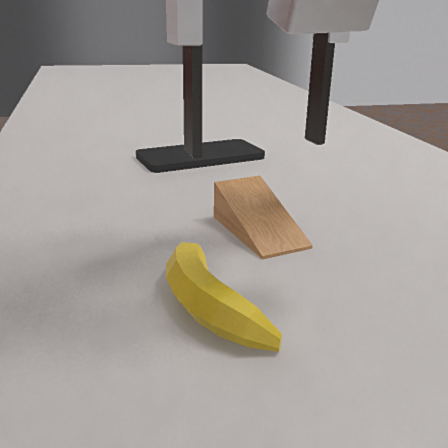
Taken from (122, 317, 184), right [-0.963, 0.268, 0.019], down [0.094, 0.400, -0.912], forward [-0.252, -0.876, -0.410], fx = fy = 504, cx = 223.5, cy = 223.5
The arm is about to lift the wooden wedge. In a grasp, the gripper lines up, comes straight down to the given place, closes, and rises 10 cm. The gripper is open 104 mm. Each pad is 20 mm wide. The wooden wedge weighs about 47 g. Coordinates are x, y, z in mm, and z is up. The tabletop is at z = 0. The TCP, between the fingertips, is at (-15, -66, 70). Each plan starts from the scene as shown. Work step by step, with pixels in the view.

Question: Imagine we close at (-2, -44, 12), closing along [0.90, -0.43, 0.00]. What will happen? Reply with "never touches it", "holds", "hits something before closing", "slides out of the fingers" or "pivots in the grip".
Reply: Open fingertips: (187, 219) and (311, 230)
Their height above the table: 12 mm
Way in: clear.
The fingers overlap it by 9 mm from their tips.
They meet a corner or a slope.
That's too steep for friction to hold.
Answer: slides out of the fingers

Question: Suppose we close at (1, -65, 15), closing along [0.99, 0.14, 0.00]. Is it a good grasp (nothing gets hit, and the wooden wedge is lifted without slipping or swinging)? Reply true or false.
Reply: Open fingertips: (179, 221) and (289, 204)
Their height above the table: 15 mm
Way in: clear.
The fingers overlap it by 13 mm from their tips.
Width at the pads: 46 mm
Once gripped, the pads press on it head-on.
Weight: about 47 g
Center of mass: (253, 214), 2 mm horizontally from the middle of where it's gripped
The pads can hold that.
Answer: true

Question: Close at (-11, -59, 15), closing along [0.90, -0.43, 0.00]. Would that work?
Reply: Open fingertips: (193, 208) and (314, 218)
Their height above the table: 15 mm
Way in: clear.
The fingers overlap it by 14 mm from their tips.
They meet a corner or a slope.
That's too steep for friction to hold.
Answer: No

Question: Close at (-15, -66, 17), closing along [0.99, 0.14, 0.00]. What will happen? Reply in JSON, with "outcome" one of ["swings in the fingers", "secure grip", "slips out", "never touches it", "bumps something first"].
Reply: Open fingertips: (197, 216) and (305, 200)
Their height above the table: 17 mm
Way in: clear.
The fingers overlap it by 10 mm from their tips.
Width at the pads: 46 mm
Once gripped, the pads press on it head-on.
Weight: about 47 g
Center of mass: (253, 214), 1 mm horizontally from the middle of where it's gripped
The pads can hold that.
Answer: {"outcome": "secure grip"}
